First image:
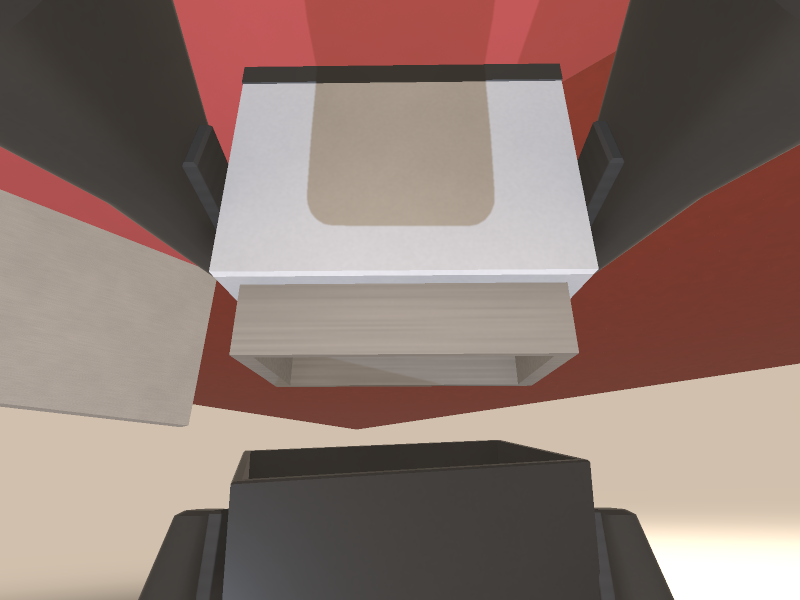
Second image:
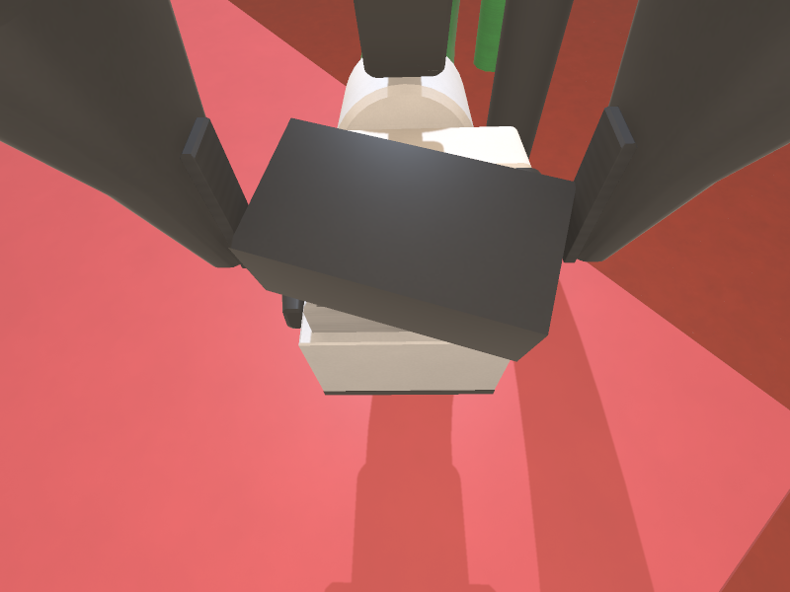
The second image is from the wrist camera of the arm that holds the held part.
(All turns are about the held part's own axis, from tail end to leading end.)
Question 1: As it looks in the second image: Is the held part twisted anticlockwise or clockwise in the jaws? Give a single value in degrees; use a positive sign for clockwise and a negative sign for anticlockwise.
+17.2

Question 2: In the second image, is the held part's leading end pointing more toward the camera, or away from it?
away
